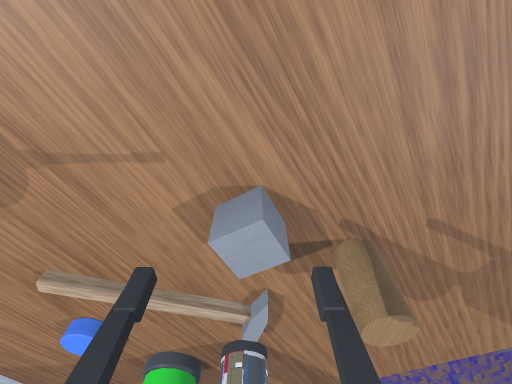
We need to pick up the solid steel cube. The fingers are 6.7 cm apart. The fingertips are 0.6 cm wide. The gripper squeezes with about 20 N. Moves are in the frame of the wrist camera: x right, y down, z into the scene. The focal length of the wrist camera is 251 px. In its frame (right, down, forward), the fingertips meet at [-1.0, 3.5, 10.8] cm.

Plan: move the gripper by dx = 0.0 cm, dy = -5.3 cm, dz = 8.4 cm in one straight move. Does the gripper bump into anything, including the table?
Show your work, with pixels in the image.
Path of the gripper's tip: [233, 273] to [243, 168]
Height above the table: 12.3 cm to 2.4 cm
Nothing is in the way.
Answer: No.
